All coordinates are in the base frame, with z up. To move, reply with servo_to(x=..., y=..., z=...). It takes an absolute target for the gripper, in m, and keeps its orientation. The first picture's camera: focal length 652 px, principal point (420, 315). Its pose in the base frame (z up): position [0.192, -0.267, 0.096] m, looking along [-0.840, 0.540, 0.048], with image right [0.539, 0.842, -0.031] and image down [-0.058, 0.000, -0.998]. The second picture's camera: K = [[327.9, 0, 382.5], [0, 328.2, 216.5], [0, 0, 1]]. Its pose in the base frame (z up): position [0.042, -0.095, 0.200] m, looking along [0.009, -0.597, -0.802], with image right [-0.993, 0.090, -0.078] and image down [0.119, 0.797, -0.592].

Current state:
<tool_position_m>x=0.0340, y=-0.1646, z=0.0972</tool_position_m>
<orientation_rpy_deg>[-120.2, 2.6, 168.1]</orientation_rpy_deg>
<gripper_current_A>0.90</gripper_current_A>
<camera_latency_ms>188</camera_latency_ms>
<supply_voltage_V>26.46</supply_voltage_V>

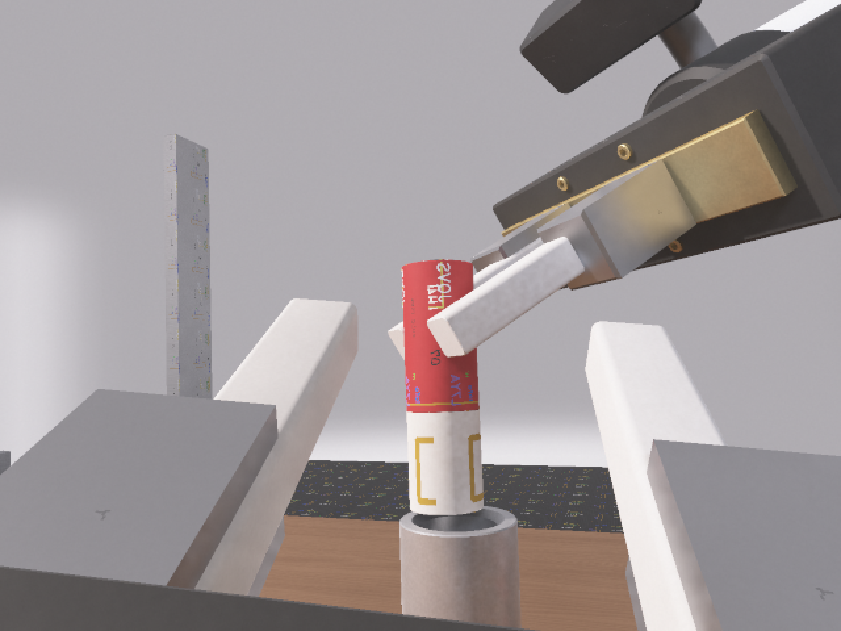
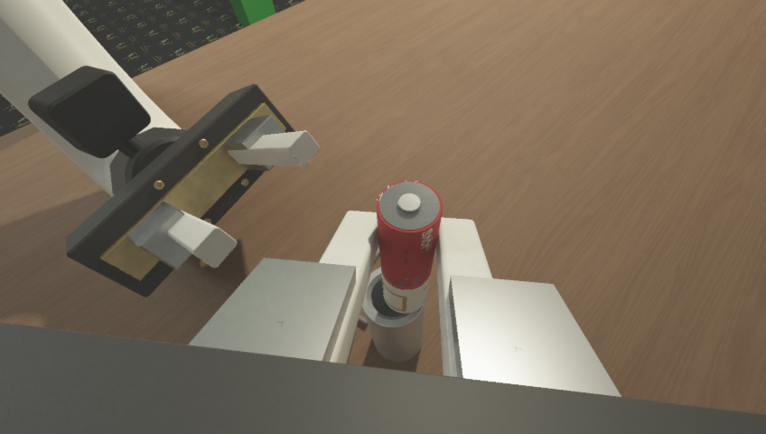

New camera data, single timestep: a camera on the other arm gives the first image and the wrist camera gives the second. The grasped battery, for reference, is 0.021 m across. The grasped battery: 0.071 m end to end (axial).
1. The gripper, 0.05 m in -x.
servo_to(x=-0.0160, y=-0.1646, z=0.0972)
